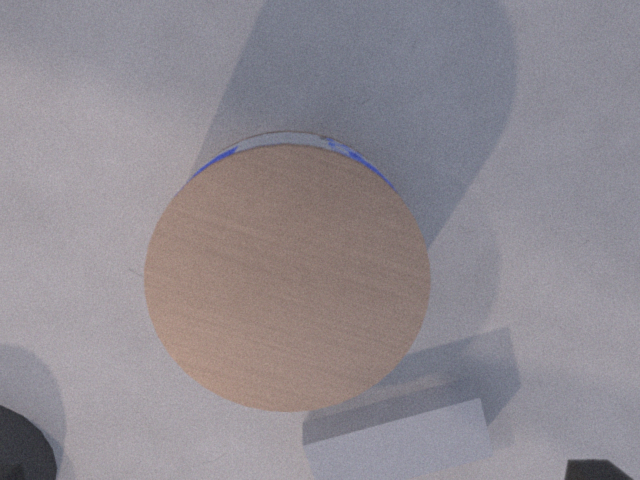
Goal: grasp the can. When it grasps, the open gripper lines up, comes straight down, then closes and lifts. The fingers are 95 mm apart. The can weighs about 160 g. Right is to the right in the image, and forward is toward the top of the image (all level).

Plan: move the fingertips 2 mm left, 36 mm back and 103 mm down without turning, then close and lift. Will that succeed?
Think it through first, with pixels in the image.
Open fingertips: (163, 360) and (423, 360)
Their height above the table: 7 mm
Way in: clear.
The fingers overlap it by 28 mm from their tips.
They meet a corner or a slope.
That's too steep for friction to hold.
Answer: No.

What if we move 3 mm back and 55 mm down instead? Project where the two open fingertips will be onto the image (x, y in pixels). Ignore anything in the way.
(121, 343) and (474, 343)

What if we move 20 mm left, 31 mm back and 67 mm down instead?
(74, 408) and (389, 407)

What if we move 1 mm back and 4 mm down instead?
(36, 466) and (555, 462)
